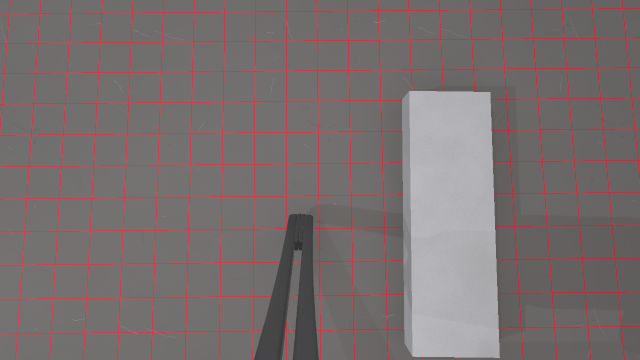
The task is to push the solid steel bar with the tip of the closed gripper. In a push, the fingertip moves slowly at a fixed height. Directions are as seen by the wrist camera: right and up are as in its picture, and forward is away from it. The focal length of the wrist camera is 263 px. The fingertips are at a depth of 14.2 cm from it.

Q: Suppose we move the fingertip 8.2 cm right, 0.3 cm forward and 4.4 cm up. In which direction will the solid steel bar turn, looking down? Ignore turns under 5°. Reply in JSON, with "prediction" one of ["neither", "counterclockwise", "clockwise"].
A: {"prediction": "clockwise"}
